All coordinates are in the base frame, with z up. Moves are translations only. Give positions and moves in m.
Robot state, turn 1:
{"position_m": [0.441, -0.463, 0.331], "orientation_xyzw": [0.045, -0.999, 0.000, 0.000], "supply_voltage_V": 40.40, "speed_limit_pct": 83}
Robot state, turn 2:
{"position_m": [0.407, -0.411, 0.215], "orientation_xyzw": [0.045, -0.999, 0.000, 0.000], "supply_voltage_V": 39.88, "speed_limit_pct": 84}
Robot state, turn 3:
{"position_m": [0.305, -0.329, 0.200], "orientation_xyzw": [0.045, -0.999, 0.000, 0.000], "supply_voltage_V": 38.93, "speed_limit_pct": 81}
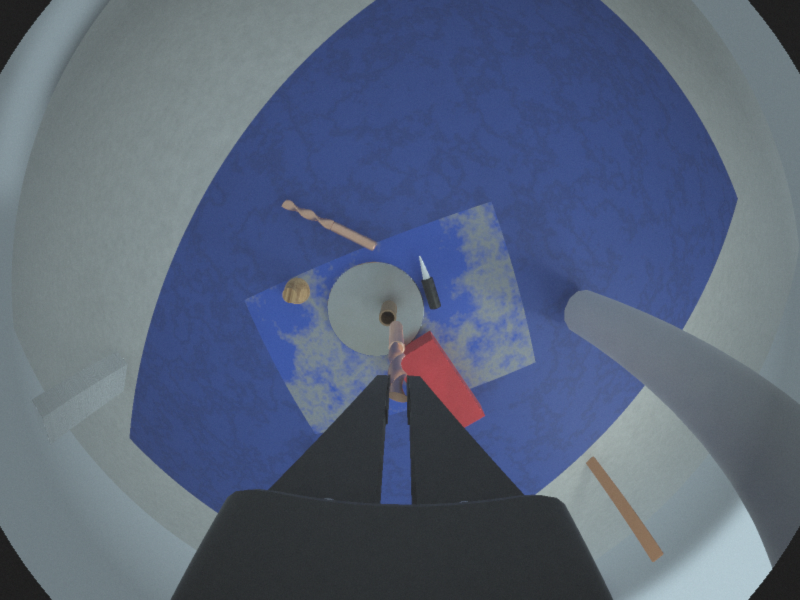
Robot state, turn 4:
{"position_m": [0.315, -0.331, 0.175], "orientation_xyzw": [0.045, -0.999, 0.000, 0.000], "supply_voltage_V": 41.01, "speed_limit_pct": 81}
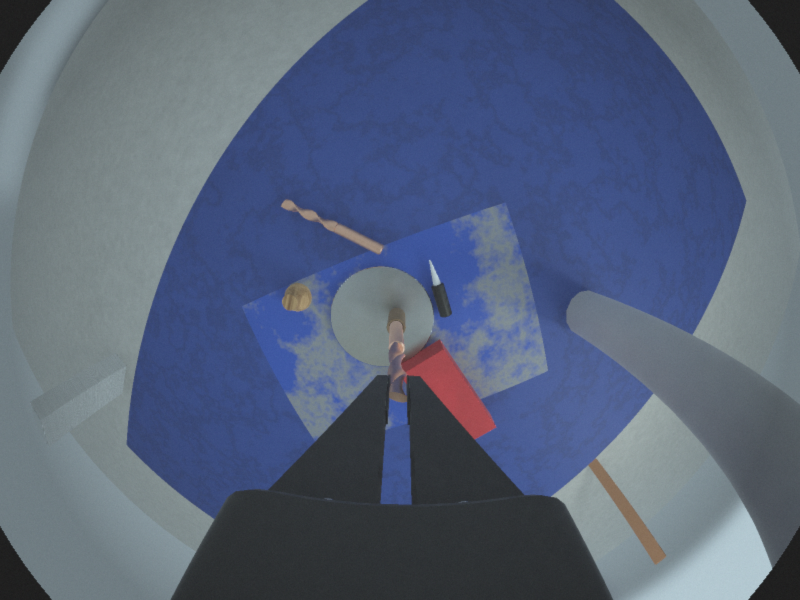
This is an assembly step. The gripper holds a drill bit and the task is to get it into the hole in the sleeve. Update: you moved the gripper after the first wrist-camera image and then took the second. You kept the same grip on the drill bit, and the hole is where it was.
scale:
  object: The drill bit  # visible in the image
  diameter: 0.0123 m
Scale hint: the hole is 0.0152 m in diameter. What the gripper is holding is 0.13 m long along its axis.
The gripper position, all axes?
[0.315, -0.331, 0.175]
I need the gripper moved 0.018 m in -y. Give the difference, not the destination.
[0.000, -0.018, 0.000]
